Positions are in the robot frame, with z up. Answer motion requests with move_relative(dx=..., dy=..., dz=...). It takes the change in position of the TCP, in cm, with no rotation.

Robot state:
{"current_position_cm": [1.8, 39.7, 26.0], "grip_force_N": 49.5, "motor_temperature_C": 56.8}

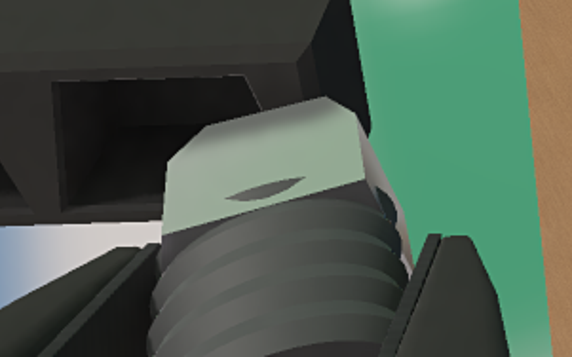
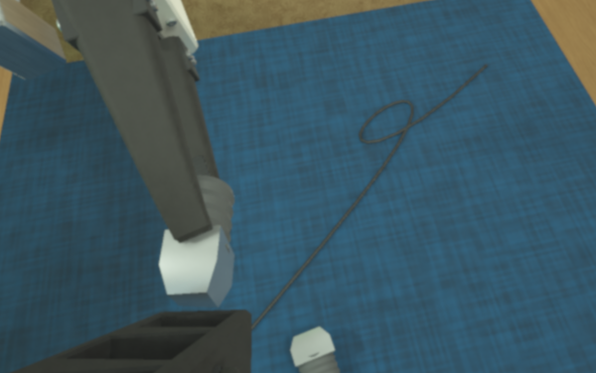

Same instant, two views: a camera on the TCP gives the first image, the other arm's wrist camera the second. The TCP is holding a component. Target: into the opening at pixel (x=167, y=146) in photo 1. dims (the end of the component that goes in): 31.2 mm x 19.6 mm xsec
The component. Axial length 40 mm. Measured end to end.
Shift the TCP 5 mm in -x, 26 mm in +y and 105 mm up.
move_relative(dx=-0.5, dy=2.6, dz=10.5)
